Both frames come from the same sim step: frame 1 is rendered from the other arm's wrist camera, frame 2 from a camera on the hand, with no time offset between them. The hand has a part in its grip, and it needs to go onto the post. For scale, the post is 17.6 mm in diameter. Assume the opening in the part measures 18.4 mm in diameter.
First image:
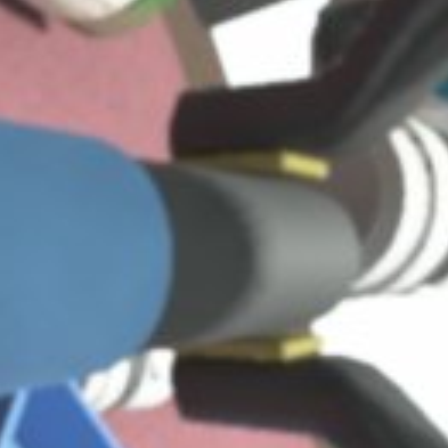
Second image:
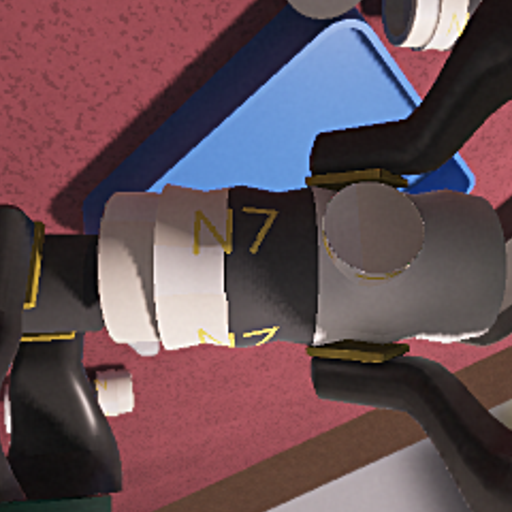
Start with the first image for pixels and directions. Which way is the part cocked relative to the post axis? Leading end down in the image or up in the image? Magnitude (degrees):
0°
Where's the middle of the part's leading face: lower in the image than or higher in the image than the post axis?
higher
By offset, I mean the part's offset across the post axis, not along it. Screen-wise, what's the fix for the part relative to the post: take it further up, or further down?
Take it further down on the screen.
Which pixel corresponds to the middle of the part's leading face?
(311, 196)
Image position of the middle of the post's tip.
(292, 256)
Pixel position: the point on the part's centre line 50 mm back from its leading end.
(430, 213)
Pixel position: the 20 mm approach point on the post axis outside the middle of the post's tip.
(354, 255)
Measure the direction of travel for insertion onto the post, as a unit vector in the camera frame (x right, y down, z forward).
[-0.52, 0.01, -0.86]
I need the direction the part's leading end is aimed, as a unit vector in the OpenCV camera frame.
[-0.52, 0.01, -0.86]
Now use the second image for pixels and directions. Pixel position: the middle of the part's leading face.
(119, 267)
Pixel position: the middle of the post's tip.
(99, 282)
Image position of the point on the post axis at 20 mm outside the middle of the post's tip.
(212, 281)
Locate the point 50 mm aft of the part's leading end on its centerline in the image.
(405, 266)
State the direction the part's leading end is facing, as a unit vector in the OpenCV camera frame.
[-0.99, 0.00, -0.15]
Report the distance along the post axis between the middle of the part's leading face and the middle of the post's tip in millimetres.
5 mm
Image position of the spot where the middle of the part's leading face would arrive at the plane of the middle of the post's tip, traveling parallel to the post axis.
(85, 267)
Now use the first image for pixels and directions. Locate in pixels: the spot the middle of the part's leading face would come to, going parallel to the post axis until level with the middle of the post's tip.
(293, 193)
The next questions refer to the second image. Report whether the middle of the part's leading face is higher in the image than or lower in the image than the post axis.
higher
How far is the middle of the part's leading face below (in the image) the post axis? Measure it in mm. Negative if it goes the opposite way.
-3
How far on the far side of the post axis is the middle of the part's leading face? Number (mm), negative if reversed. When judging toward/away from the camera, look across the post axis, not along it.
-7
